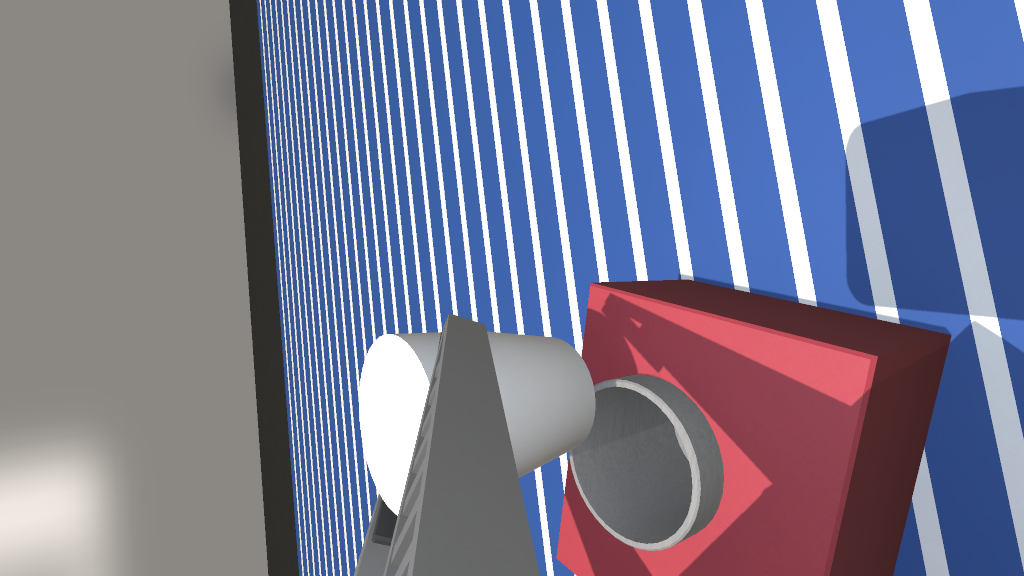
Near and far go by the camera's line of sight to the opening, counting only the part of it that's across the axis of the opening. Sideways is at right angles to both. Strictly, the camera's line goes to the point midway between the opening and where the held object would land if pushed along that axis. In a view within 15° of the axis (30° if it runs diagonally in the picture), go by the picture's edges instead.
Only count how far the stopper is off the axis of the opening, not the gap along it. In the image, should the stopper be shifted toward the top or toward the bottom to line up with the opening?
Toward the bottom
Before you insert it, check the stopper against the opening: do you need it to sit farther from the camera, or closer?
Closer
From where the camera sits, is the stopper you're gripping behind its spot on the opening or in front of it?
Behind
